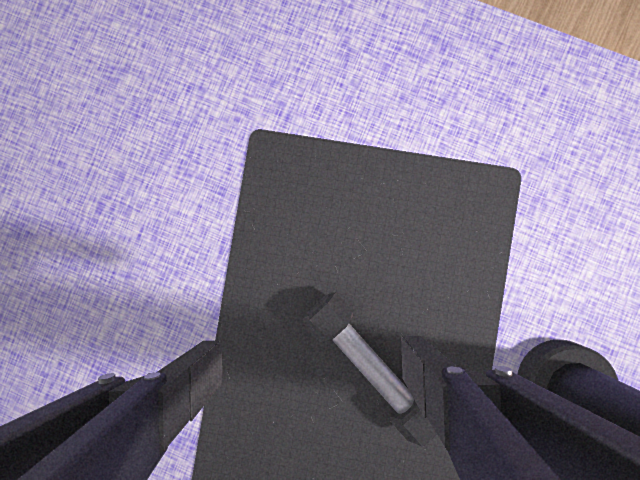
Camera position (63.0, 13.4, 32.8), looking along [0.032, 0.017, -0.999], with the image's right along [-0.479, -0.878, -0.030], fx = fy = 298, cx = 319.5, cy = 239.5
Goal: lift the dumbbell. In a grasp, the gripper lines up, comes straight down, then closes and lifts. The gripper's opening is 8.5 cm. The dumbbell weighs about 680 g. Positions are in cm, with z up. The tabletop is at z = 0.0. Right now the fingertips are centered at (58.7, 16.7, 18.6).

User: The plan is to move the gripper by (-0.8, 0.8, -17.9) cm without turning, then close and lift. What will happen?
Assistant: It slips out of the fingers as they lift.

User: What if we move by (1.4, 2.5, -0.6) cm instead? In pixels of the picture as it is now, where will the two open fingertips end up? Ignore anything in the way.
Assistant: (169, 355) and (339, 351)

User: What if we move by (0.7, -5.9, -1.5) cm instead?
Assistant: (324, 285) and (488, 280)

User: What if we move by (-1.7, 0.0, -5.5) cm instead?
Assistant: (264, 352) and (394, 349)
